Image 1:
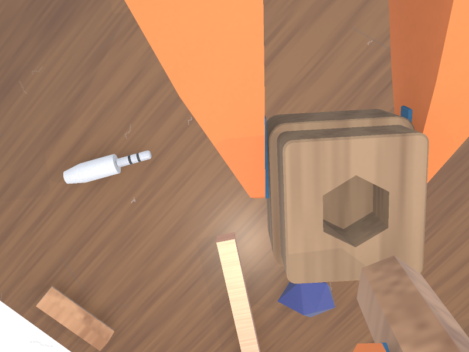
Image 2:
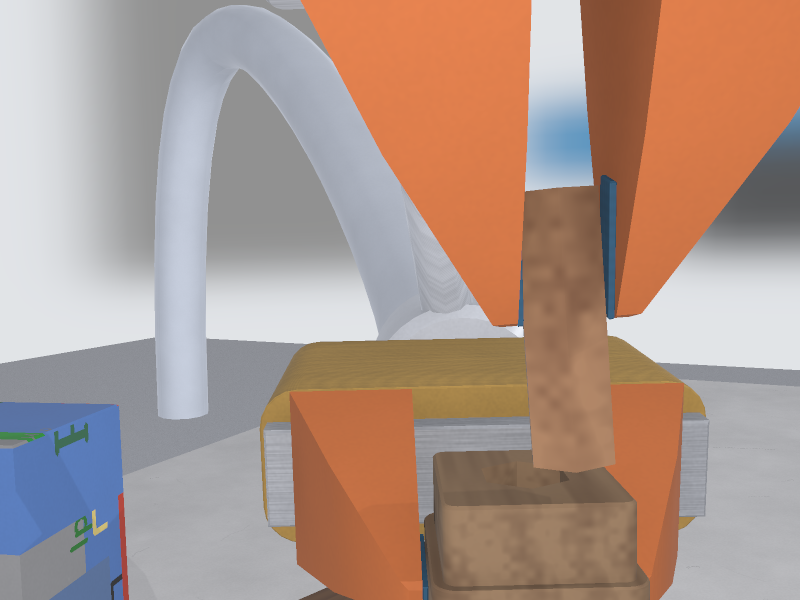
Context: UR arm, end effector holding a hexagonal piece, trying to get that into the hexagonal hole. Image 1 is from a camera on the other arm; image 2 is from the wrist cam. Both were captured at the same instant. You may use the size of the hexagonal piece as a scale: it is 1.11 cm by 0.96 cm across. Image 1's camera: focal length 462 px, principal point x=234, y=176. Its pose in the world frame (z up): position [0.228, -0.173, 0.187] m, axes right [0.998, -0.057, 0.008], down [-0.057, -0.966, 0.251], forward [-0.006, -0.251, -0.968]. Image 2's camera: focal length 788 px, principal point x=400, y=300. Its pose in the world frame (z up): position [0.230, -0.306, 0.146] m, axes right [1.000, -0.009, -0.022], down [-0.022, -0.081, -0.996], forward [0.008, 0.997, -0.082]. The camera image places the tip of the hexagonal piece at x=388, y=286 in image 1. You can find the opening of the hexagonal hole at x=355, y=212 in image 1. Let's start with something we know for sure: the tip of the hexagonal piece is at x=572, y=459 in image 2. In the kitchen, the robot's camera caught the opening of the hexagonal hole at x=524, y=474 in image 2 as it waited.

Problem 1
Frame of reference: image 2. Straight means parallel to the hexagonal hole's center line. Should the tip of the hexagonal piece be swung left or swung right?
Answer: It should be swung left.

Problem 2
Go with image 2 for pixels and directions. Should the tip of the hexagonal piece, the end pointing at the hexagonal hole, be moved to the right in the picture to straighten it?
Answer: No

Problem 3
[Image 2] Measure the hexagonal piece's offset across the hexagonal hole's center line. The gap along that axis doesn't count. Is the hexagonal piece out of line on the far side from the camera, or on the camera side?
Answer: On the camera side, 10.5 mm.

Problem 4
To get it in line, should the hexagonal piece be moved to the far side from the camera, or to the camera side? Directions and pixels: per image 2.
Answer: To the far side from the camera, 10.5 mm.

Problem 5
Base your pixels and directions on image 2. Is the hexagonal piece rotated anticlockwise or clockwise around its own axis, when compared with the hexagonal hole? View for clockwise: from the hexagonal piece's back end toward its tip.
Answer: clockwise
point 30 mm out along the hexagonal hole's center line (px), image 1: x=429, y=300
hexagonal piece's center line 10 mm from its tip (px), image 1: x=407, y=319
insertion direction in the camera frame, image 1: [-0.01, -0.24, 0.97]
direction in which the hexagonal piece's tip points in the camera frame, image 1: [0.05, -0.24, 0.97]
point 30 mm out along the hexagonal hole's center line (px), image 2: x=522, y=257
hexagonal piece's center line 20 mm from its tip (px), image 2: x=561, y=298
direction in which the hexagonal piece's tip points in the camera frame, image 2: [0.08, 0.99, 0.07]
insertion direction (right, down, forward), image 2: [0.02, 1.00, 0.07]
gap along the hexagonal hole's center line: 5.2 mm
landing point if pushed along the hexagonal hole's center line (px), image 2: x=572, y=500
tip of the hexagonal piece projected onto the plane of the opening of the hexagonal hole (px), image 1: x=378, y=272
